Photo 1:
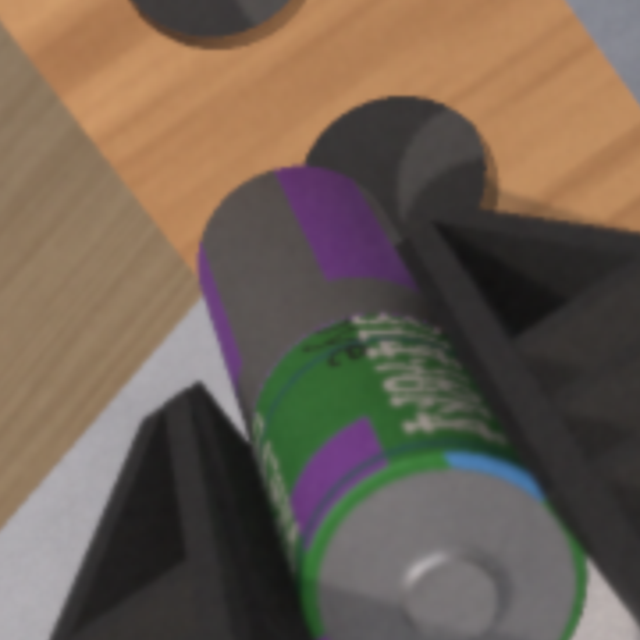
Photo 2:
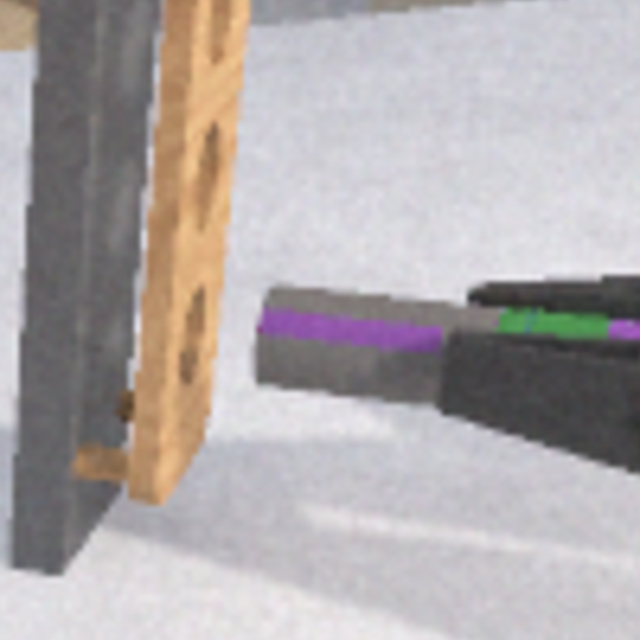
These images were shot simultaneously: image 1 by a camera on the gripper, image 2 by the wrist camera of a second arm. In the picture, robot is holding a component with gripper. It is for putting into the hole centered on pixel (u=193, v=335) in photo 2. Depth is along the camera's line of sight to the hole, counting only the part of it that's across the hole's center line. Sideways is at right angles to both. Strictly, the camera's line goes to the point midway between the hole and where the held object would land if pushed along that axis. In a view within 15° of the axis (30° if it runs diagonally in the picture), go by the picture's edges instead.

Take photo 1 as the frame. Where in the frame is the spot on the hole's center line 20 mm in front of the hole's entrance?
[455, 281]

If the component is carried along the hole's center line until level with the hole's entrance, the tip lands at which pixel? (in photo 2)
[181, 325]

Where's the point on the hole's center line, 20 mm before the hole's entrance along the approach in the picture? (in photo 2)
[335, 352]

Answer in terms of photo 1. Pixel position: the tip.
[296, 259]

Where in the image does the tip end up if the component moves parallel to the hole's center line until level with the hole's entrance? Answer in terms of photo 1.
[274, 210]

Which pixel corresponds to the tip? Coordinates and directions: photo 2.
[263, 334]

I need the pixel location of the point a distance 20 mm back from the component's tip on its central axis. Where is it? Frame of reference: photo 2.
[413, 352]

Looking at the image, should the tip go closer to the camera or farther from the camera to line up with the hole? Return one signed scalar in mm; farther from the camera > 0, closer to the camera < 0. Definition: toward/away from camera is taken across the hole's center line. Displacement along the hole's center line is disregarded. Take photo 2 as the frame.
9.5

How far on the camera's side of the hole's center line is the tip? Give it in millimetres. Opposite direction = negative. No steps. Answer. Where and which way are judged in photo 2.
9.5

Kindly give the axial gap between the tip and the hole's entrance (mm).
11.3 mm

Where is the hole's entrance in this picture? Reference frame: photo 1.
[398, 192]

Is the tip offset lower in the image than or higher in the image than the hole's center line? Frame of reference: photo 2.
Higher

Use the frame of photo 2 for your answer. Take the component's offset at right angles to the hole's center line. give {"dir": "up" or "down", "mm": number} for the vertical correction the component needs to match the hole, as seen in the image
{"dir": "down", "mm": 1.3}
